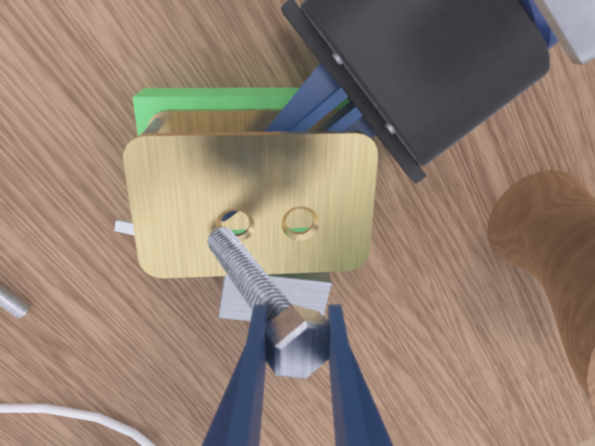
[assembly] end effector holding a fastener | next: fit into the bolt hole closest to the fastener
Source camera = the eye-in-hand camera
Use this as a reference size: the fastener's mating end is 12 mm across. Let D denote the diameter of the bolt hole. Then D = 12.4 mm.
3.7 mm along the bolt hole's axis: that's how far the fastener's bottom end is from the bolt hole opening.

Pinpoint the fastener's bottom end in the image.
x=220, y=239
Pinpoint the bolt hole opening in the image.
x=235, y=225
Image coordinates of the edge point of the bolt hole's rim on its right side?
x=249, y=227
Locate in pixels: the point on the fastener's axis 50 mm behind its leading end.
x=267, y=301
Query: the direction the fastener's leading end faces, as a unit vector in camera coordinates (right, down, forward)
[-0.45, -0.39, 0.80]
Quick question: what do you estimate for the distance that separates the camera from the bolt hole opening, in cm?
20.1 cm
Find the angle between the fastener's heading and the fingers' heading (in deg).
26.7°
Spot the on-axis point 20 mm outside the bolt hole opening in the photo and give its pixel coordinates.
x=233, y=247
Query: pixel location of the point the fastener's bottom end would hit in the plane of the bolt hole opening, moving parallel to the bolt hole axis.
x=220, y=235
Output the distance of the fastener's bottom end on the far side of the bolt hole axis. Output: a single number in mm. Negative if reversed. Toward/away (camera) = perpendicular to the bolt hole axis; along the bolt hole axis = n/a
5.2
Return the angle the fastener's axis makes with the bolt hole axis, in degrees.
21.5°
